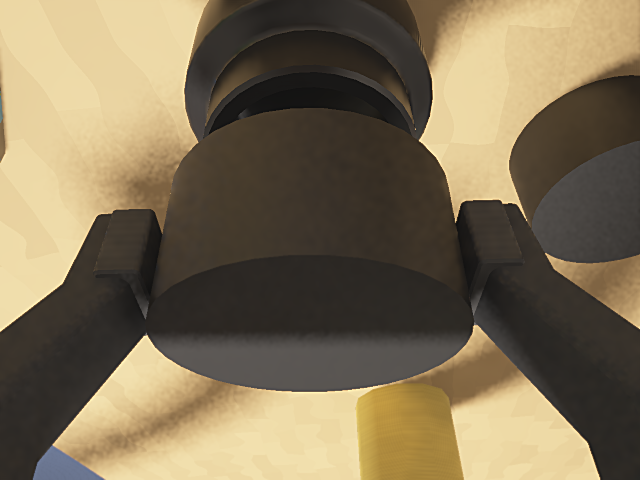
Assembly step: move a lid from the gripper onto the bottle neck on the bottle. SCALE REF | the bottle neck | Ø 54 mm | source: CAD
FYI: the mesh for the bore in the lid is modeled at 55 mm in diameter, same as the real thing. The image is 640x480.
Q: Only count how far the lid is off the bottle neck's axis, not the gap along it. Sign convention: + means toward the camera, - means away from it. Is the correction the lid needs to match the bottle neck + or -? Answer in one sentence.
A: The correction is -.
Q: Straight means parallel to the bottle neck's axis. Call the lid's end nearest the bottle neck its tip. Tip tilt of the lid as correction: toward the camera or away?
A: As correction, the tip should be tilted 5° away from the camera.
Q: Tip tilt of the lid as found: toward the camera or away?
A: As found, the tip is tilted 5° toward the camera.
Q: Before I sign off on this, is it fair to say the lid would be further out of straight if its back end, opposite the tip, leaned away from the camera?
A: Yes
